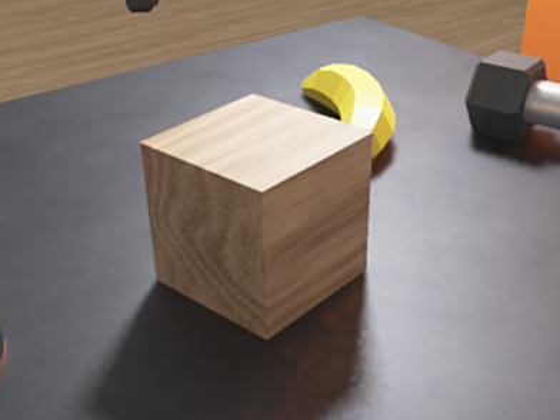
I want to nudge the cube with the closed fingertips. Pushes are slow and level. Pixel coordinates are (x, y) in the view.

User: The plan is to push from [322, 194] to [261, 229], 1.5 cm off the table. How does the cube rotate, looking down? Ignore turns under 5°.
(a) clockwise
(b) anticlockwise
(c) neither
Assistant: b

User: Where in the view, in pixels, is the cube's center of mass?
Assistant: [259, 208]

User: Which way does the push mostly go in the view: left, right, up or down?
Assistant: left
